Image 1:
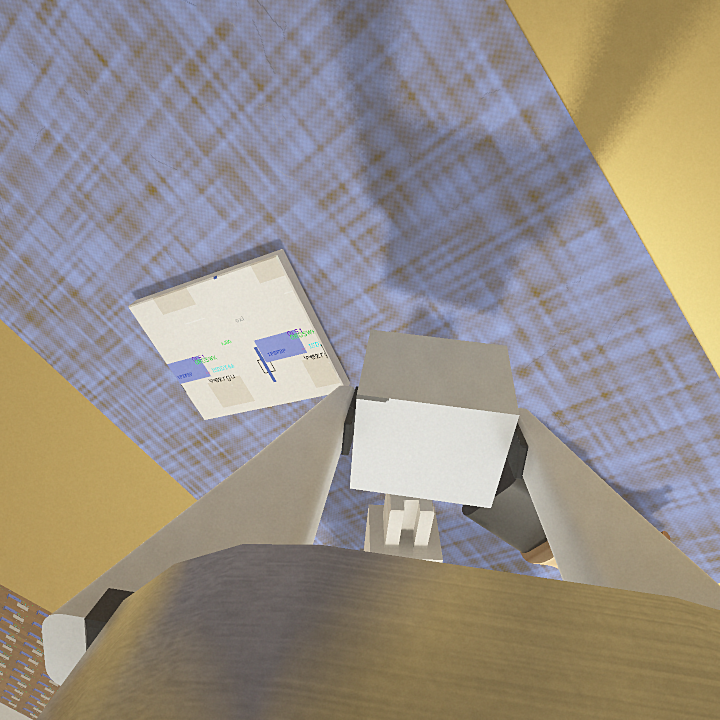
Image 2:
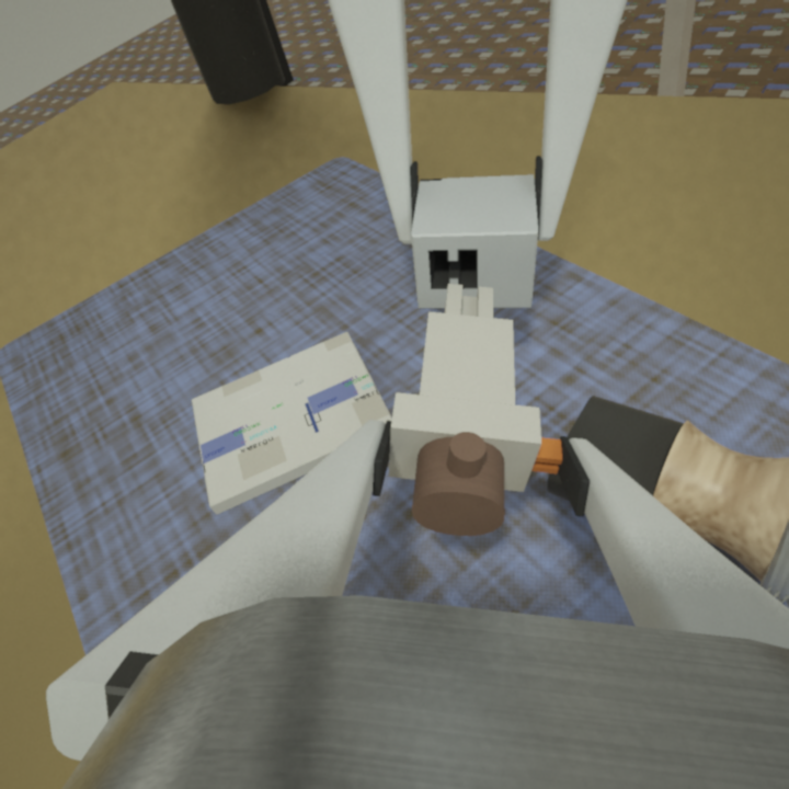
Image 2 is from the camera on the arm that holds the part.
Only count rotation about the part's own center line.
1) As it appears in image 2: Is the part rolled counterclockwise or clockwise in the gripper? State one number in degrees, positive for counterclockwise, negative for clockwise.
-2
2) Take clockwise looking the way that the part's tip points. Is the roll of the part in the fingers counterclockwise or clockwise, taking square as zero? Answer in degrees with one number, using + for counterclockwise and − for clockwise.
-2
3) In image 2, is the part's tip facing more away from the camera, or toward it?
away
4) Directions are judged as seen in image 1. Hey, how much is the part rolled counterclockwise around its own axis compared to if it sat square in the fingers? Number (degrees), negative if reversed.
2
